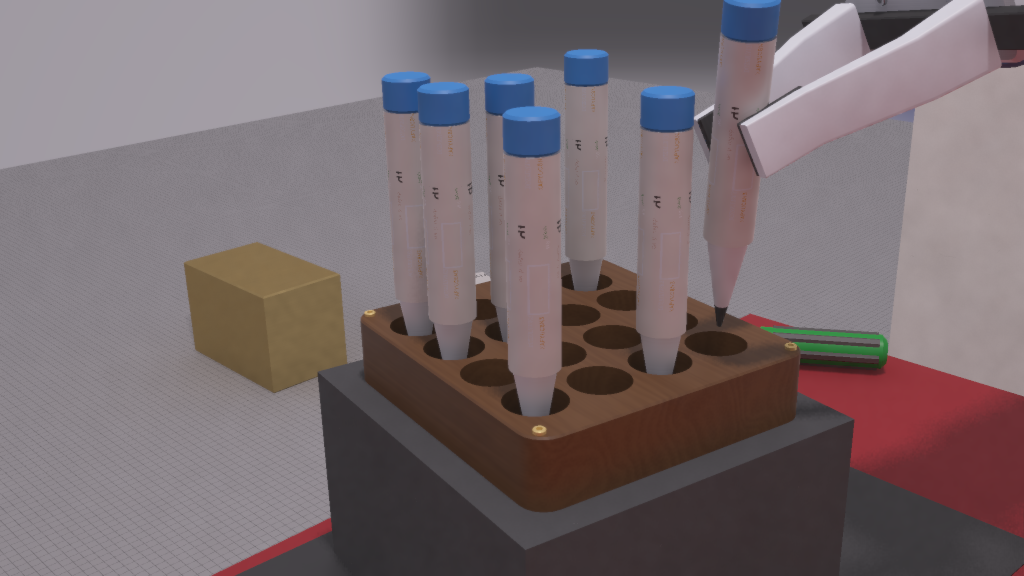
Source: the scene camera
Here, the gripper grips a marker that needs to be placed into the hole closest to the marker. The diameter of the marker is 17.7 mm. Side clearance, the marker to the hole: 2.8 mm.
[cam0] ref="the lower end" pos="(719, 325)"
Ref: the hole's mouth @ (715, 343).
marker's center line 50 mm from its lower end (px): (731, 204)
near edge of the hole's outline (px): (715, 356)
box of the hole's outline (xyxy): [684, 331, 747, 356]
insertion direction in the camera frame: [0.02, 0.93, 0.36]
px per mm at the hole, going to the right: 2.7
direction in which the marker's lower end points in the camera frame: [0.01, 0.86, 0.51]

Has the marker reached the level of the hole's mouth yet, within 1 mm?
no
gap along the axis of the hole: 7.0 mm
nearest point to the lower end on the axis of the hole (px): (716, 326)

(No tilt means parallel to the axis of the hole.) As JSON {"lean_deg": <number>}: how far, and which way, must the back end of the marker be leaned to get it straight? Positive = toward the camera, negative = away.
{"lean_deg": -9.6}

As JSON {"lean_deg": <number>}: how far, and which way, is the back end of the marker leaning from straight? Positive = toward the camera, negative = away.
{"lean_deg": 9.6}

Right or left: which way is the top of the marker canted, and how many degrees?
Right, 2.4 degrees
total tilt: 9.9°
